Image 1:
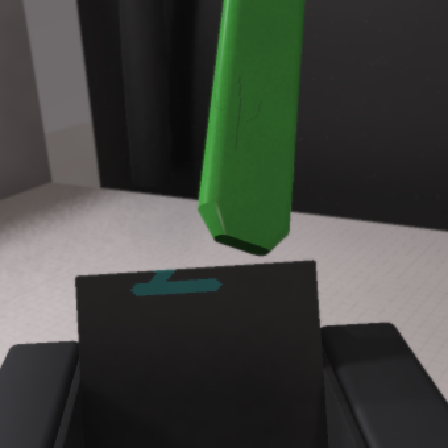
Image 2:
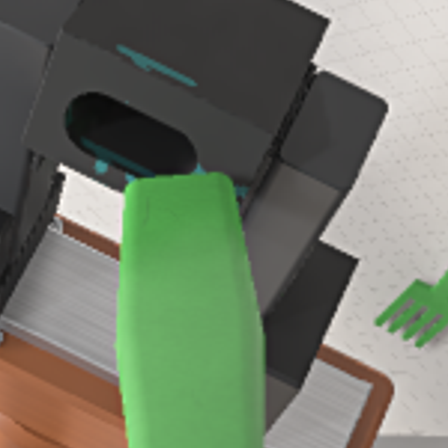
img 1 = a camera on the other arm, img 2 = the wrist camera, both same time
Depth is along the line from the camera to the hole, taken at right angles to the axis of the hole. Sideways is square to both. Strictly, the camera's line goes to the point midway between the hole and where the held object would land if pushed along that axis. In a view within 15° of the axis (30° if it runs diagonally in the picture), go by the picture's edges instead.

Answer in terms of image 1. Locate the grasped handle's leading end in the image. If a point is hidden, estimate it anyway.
(241, 245)
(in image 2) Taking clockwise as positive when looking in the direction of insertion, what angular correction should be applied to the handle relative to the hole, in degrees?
27°
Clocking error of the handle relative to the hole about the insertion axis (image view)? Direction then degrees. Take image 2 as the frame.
CCW 27 deg
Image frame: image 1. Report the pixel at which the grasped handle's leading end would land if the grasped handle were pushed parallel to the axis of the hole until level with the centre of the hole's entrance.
(243, 269)
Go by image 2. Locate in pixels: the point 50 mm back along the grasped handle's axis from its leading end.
(186, 305)
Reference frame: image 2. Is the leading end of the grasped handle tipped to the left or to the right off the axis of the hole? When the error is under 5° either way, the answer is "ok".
Left
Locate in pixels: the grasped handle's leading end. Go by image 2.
(178, 185)
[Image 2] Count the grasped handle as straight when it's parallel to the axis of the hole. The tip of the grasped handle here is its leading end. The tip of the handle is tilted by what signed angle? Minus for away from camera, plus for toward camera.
-21°
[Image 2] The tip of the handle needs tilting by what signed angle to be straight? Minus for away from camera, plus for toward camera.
+21°
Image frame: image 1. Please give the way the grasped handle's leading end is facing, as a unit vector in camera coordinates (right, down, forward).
[-0.14, 0.93, -0.35]
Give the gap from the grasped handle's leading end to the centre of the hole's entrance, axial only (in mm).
3.5 mm
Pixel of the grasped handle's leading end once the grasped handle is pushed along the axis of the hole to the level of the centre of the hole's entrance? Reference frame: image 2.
(185, 173)
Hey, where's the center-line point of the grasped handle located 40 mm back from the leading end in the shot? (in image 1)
(262, 34)
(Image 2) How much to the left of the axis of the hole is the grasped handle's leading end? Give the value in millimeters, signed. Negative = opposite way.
-8.9
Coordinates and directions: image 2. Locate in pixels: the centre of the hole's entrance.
(130, 141)
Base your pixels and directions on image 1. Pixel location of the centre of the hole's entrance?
(183, 274)
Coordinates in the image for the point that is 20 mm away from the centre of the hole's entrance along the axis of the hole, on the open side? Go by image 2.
(85, 211)
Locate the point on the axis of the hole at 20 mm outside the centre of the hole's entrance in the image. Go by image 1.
(174, 141)
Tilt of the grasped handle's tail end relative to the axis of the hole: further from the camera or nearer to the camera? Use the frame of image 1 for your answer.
Further
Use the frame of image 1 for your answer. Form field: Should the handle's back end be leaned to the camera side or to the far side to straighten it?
The back end should be leaned 20° to the camera side.
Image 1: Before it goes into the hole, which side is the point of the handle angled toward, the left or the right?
It's angled toward the left.
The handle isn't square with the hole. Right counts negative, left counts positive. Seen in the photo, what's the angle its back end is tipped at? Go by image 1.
-9°
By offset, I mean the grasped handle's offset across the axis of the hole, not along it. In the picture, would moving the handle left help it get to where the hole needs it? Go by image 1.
Yes
